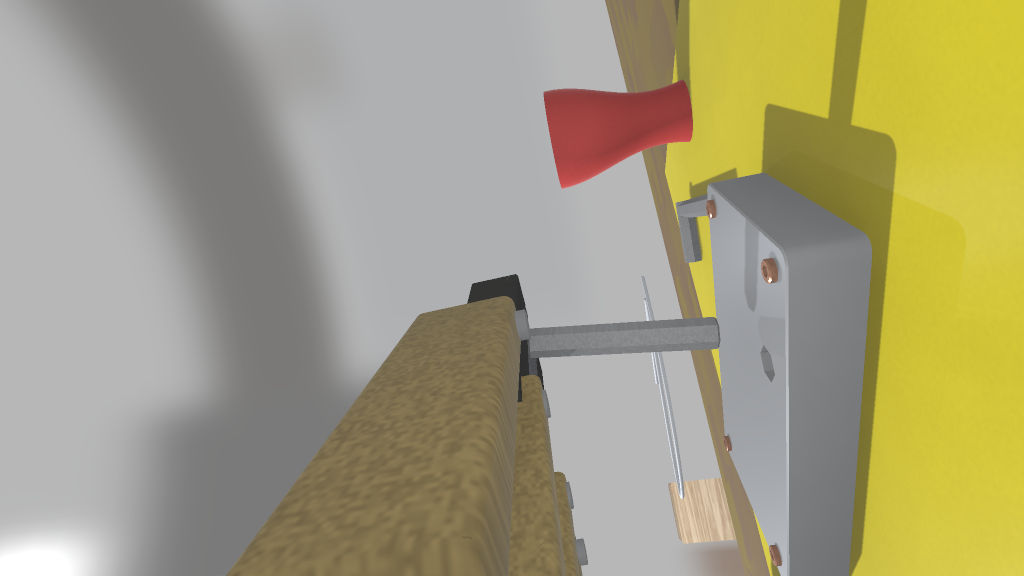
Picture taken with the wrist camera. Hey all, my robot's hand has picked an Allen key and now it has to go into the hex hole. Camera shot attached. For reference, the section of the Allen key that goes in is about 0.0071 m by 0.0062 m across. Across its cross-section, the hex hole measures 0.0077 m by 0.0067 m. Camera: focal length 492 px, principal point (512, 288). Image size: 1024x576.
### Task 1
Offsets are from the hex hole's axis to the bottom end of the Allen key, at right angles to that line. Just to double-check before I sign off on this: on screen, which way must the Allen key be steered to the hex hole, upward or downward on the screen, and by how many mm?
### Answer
Downward, 7.8 mm
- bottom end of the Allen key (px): (717, 332)
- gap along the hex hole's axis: 6.5 mm
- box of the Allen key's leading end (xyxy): [715, 319, 720, 345]
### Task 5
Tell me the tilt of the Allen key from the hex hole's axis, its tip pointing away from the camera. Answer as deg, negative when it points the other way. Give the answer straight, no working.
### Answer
-2
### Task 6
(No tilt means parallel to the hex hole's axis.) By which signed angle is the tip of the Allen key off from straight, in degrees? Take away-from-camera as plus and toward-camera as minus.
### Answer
-2°
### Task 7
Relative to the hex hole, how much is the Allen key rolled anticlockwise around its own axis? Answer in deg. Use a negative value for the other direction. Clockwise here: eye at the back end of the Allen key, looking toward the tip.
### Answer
0
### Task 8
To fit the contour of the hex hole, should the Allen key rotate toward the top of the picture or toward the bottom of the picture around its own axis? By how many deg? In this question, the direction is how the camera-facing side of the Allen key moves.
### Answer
0°
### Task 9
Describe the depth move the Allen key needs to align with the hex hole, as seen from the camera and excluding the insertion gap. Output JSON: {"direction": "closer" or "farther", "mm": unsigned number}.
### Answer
{"direction": "closer", "mm": 7.7}
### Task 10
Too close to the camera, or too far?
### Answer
Too far.
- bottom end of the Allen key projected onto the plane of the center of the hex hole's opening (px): (748, 328)
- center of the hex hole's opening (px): (767, 363)
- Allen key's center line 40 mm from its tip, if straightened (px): (540, 359)
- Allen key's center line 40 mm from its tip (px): (540, 342)
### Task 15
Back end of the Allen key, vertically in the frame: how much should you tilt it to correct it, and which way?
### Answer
6°, down
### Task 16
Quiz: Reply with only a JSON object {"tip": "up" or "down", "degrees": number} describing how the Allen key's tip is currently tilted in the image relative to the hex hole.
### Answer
{"tip": "down", "degrees": 6}
